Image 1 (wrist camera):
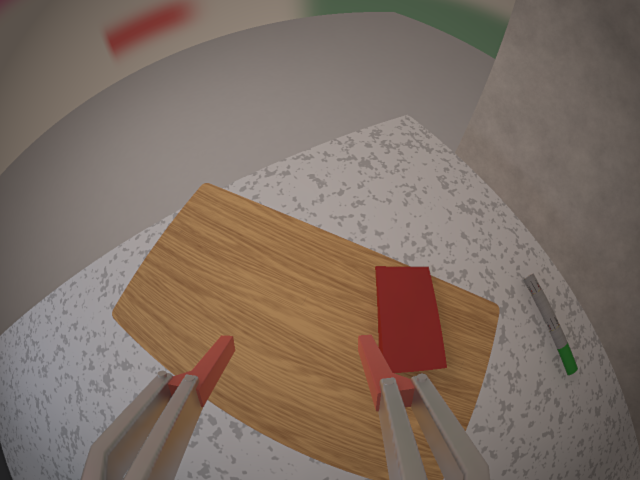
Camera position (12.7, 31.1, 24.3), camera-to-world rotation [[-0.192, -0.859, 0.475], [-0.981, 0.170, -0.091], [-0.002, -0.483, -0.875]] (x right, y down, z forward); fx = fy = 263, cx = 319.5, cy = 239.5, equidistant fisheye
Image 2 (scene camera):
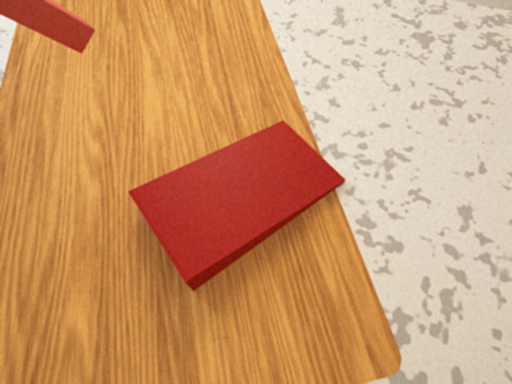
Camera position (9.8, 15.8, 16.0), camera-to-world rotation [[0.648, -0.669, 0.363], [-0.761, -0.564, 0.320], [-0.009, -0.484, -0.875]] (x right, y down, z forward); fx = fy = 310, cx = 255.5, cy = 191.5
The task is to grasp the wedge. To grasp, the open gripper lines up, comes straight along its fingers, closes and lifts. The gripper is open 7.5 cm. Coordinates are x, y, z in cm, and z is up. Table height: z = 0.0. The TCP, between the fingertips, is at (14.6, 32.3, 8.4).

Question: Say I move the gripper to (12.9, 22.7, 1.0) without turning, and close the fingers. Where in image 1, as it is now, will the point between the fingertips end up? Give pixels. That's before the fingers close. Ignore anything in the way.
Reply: (412, 347)

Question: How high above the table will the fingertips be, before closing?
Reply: 1.0 cm

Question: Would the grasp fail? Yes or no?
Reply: No
